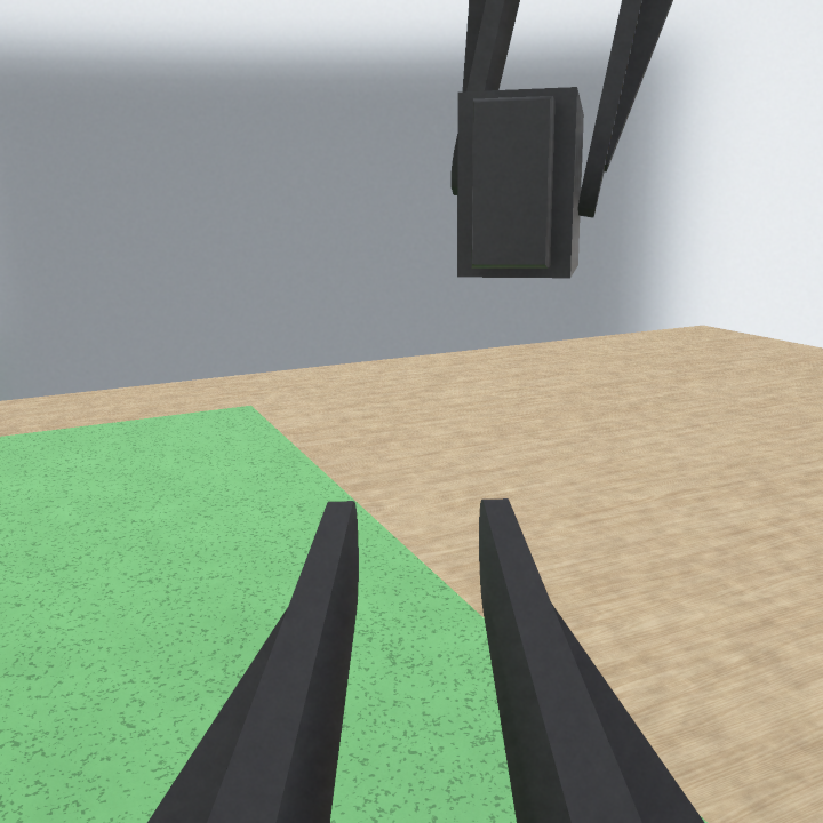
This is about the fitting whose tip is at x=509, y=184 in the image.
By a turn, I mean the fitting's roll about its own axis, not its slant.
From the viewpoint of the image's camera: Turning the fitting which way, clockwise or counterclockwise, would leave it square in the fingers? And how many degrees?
10° clockwise

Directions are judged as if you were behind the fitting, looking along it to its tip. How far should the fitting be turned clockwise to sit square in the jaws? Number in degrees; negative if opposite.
-10
